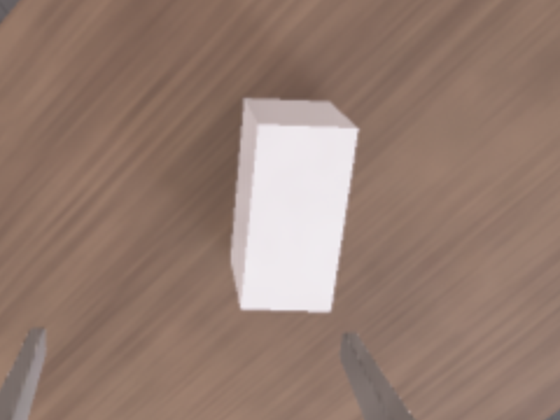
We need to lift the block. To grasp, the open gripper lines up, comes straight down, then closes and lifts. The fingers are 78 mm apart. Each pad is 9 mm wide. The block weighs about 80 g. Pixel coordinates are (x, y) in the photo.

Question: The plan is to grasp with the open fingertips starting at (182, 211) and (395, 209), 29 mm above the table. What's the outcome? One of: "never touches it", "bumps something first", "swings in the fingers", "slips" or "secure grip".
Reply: secure grip
